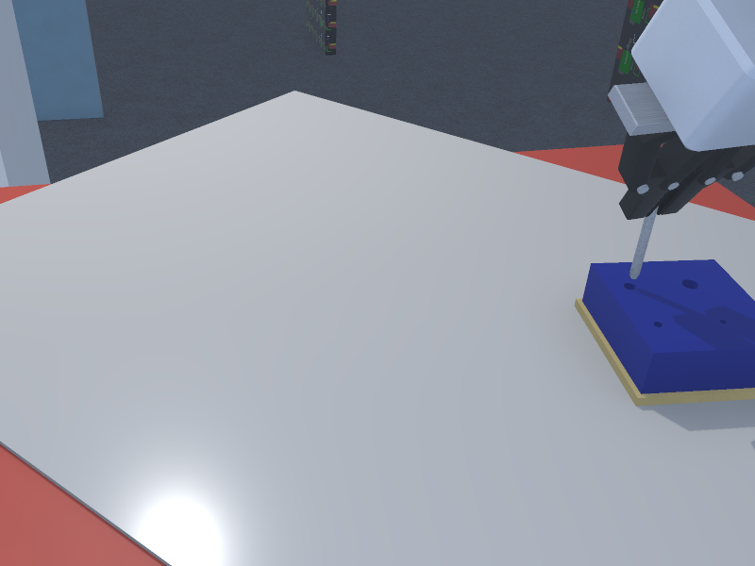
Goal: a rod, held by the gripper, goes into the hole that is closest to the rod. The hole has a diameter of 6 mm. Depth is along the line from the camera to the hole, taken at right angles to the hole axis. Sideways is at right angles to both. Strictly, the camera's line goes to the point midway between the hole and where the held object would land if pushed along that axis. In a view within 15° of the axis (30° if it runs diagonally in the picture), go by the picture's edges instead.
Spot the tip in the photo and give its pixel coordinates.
[633, 277]

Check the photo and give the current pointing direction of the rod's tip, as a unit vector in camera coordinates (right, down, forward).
[-0.04, 0.84, 0.55]

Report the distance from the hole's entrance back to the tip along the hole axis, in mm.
5 mm

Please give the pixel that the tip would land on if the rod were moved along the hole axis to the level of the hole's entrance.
[630, 286]

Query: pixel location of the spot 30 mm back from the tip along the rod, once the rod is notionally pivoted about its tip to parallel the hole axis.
[648, 222]
